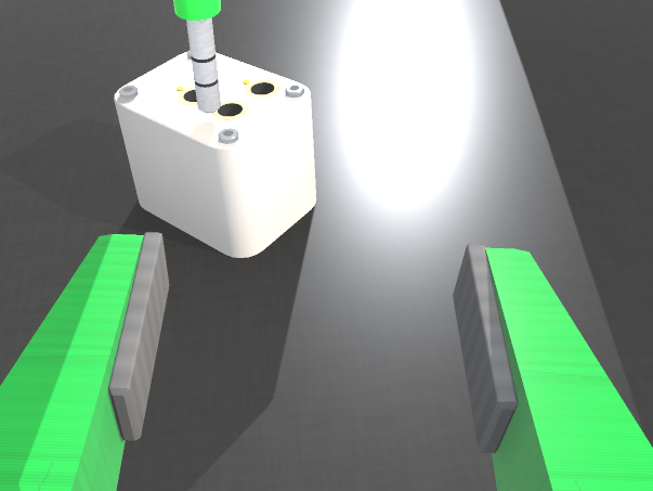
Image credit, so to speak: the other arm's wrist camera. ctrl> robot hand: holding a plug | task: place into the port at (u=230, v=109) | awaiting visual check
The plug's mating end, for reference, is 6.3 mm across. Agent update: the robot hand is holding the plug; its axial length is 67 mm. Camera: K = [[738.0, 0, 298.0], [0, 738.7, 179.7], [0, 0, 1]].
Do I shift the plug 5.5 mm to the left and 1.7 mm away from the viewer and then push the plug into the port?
No. That move goes the wrong way. Swing the plug's rear end 4° away from the viewer, pivoting on its tip. Shift the plug 5.5 mm to the right and 1.7 mm away from the viewer. Then push it straight in.
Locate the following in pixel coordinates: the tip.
x=209, y=108
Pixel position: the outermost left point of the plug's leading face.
x=201, y=109
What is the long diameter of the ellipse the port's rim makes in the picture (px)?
25 px
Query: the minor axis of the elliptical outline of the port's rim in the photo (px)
13 px
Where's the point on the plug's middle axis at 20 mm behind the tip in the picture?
x=202, y=44
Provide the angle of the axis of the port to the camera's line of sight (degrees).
58°
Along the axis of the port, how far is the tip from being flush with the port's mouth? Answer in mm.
2.4 mm
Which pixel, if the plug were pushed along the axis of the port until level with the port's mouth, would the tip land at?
x=210, y=115
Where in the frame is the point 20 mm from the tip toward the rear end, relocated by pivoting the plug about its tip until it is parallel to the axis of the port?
x=199, y=42
